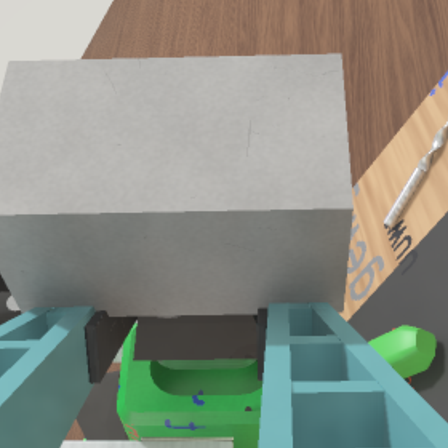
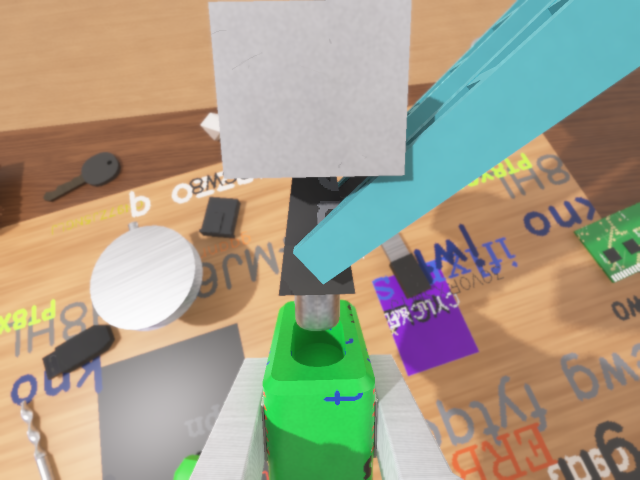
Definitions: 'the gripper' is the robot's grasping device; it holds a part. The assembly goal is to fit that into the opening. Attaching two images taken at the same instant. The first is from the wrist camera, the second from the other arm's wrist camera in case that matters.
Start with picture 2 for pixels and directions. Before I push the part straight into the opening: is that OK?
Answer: Yes. It's lined up and straight, so slide it straight in.
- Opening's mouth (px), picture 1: (211, 365)
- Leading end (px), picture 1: (208, 346)
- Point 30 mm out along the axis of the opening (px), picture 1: (195, 280)
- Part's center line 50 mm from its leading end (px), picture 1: (175, 168)
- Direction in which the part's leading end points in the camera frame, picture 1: [0.02, 0.54, 0.84]
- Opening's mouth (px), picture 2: (318, 336)
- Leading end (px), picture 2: (317, 309)
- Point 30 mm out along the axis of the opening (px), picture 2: (315, 220)
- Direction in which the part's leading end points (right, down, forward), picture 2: [0.02, 0.97, 0.24]
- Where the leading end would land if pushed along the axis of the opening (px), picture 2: (318, 336)
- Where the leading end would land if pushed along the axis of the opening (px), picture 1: (211, 365)
